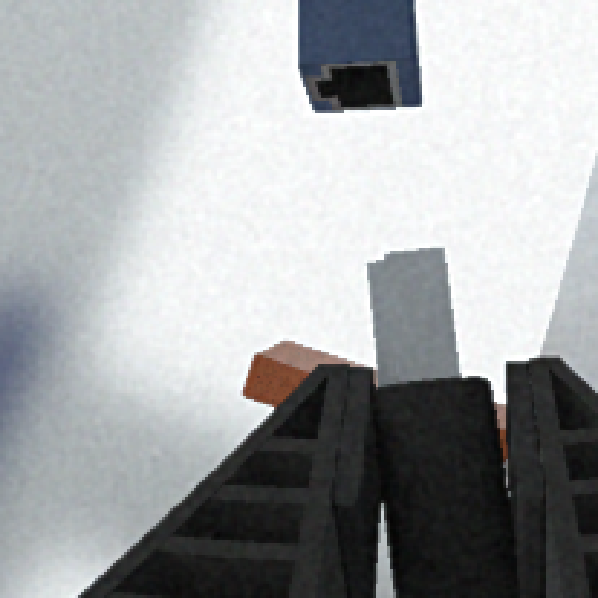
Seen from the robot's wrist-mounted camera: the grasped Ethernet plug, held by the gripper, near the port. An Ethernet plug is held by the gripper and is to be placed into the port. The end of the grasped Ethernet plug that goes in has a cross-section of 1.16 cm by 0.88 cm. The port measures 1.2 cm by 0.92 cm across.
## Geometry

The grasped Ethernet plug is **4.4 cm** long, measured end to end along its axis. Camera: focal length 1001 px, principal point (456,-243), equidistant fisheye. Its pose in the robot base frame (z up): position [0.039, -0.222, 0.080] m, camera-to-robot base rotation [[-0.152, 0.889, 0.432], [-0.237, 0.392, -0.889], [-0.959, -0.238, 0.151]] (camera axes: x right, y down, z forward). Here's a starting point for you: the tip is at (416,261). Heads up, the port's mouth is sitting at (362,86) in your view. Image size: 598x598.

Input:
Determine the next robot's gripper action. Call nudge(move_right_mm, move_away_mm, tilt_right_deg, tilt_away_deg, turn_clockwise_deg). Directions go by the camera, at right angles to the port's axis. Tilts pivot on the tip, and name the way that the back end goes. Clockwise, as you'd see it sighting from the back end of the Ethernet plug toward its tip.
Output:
nudge(-5.3, 2.4, -3, -1, 0)
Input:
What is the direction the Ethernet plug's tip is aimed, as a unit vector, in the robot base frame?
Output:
[-0.34, -0.85, 0.40]
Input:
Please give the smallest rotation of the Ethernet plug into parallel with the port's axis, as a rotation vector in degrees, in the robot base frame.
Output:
[3, -1, 1]
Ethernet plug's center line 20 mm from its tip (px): (437,431)
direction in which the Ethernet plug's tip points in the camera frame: [-0.13, -0.73, 0.67]
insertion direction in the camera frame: [-0.08, -0.72, 0.69]
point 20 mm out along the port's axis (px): (368,238)
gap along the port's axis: 24 mm
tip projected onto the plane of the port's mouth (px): (405,77)
